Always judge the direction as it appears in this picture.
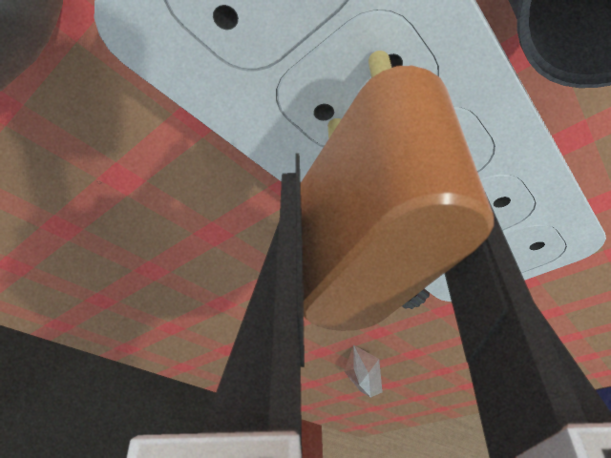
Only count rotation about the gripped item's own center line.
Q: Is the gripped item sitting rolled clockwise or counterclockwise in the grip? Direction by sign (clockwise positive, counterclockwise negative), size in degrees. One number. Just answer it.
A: 26
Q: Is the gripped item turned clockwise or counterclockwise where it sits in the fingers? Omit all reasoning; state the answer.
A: Clockwise
